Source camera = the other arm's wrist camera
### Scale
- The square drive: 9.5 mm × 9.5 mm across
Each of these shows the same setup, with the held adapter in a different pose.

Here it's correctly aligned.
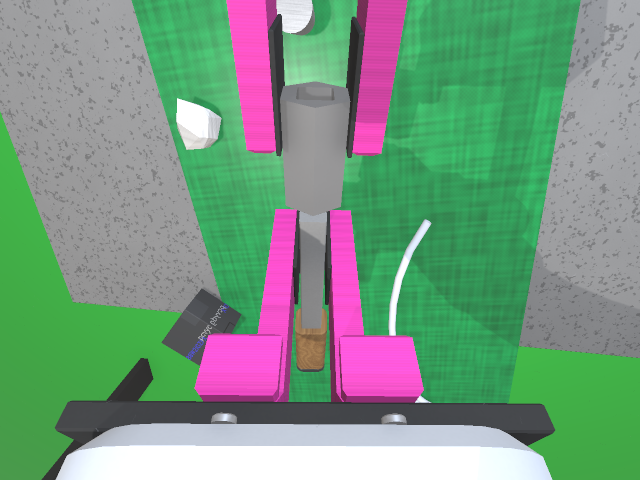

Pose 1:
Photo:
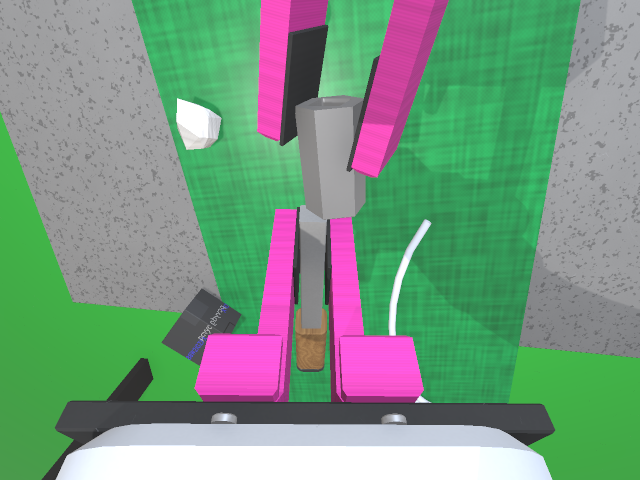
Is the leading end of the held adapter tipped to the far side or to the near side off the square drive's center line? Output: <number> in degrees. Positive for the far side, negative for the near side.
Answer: -9
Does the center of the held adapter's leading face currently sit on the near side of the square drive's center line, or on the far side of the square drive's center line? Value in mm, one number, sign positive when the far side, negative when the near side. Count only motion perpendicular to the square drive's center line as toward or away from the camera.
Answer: 0.6
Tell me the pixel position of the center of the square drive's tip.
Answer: x=313, y=213
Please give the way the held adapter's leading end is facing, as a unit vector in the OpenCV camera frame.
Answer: [0.08, 0.83, 0.55]

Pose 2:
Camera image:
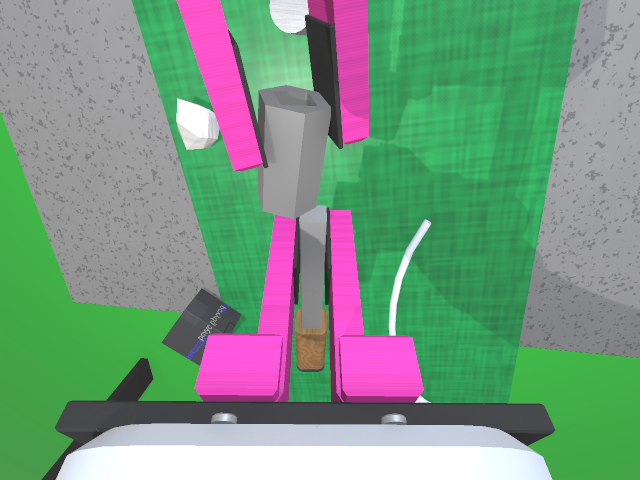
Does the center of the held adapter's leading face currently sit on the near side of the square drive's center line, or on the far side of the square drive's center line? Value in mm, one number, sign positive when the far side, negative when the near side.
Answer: 0.0
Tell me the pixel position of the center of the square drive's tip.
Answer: x=313, y=213
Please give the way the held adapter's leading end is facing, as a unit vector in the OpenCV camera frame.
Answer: [-0.14, 0.73, 0.67]

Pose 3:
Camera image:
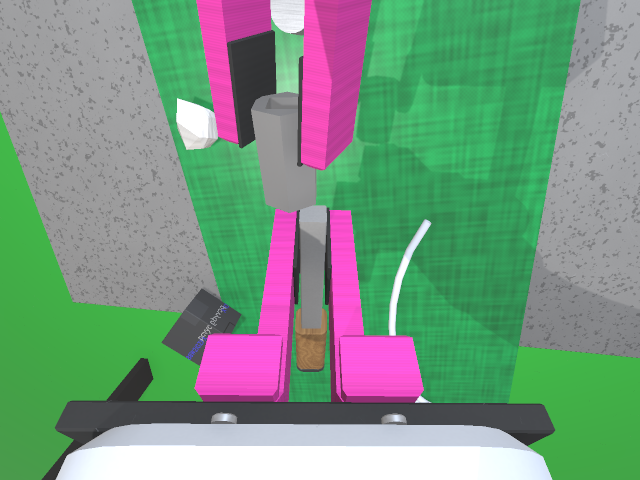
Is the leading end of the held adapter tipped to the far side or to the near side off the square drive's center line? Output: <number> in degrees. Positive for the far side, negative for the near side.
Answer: -1
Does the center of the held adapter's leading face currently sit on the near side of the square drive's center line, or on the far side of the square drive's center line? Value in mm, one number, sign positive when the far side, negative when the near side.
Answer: 9.0
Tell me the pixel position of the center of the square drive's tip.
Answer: x=313, y=213
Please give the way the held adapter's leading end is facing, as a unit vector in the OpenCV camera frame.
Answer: [0.02, 0.74, 0.67]

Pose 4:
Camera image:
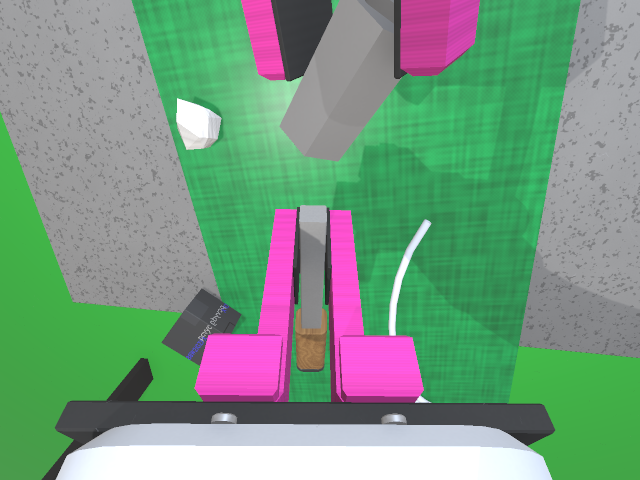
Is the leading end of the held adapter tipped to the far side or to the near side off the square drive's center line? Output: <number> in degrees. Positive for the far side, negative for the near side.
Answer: 16
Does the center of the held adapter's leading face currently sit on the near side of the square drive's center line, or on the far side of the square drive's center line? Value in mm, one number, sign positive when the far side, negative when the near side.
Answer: -5.0
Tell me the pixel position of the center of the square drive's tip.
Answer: x=313, y=213
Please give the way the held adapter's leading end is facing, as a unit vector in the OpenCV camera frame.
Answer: [-0.45, 0.47, 0.76]

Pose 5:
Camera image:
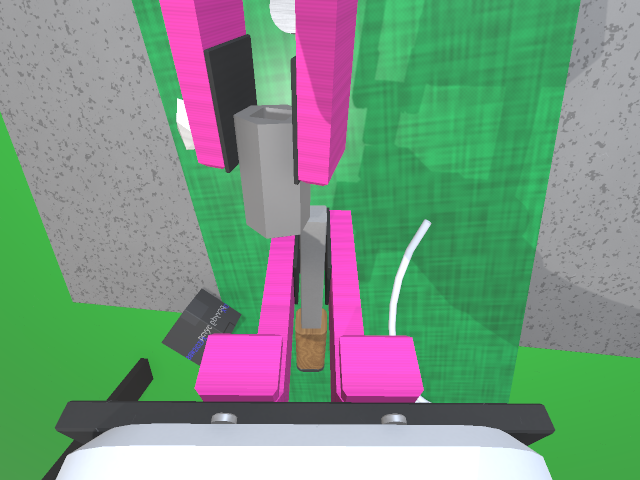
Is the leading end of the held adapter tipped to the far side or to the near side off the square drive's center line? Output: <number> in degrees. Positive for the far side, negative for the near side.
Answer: -6
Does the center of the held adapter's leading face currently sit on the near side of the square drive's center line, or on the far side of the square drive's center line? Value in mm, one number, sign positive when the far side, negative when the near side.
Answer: -7.9
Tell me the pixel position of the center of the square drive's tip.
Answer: x=313, y=213
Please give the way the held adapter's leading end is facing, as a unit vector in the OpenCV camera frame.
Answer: [-0.04, 0.81, 0.59]
